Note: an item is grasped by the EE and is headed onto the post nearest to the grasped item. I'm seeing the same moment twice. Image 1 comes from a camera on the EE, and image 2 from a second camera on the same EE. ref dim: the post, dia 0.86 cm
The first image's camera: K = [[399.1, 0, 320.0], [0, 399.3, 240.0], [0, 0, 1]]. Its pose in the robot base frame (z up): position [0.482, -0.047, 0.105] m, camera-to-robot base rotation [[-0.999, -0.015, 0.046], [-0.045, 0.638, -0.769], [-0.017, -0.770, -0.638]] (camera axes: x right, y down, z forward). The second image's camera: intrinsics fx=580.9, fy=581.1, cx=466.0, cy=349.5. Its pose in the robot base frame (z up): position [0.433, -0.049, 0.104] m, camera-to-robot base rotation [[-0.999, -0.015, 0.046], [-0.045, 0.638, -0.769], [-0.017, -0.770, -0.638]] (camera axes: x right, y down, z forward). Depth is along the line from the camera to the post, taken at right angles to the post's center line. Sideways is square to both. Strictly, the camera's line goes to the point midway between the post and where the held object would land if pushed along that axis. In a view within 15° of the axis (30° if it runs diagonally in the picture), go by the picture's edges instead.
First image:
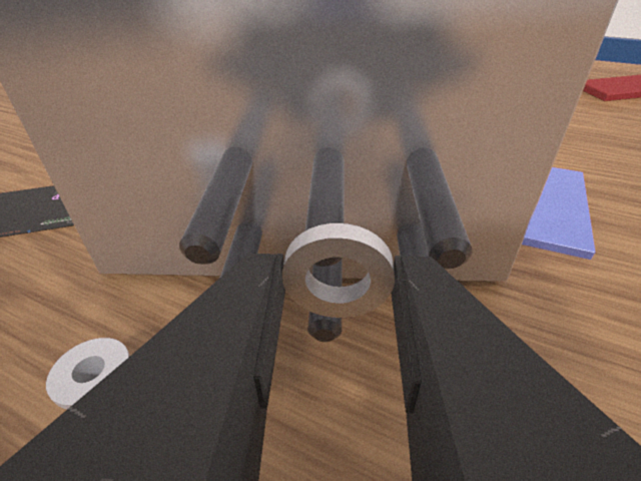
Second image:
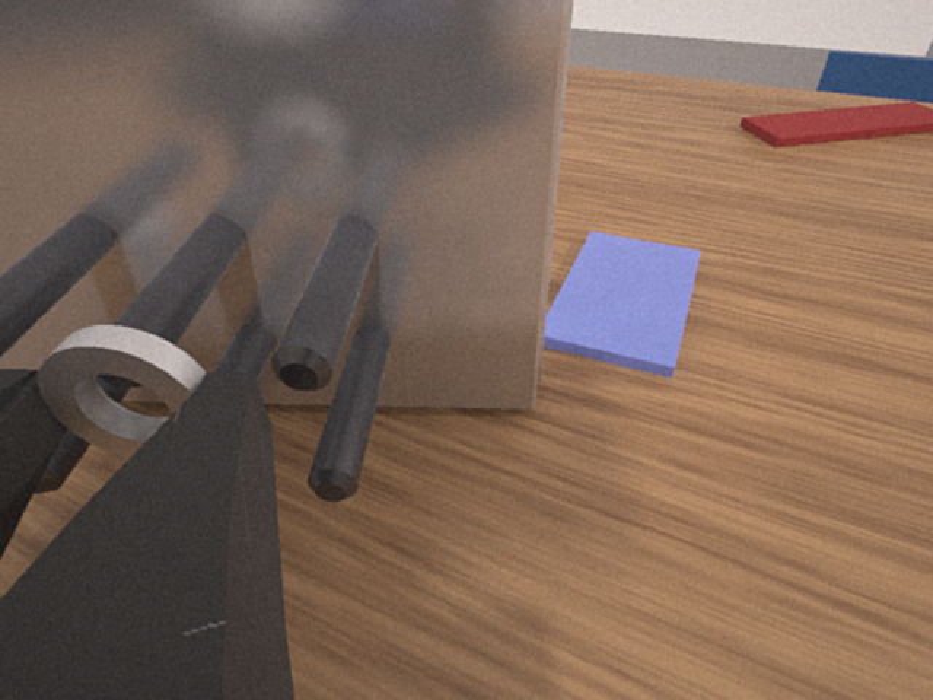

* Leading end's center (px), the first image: (338, 265)
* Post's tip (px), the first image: (323, 257)
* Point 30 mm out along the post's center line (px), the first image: (314, 394)
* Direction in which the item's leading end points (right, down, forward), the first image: [0.07, -0.64, 0.77]
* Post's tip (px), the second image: (115, 374)
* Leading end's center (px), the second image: (141, 386)
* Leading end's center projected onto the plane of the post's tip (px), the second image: (142, 384)
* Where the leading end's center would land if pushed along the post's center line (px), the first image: (338, 263)
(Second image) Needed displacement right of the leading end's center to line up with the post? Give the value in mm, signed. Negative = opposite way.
-3.6
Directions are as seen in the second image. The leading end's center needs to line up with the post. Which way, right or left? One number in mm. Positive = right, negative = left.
-3.6
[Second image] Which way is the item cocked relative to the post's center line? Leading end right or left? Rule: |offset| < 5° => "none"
none
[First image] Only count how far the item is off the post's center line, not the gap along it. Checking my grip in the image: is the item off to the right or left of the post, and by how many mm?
Right, 3.2 mm
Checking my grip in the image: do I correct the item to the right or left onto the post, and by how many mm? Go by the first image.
Left, 3.2 mm
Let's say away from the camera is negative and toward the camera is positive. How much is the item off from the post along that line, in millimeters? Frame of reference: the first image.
-1.8 mm
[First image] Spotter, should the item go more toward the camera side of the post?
Yes
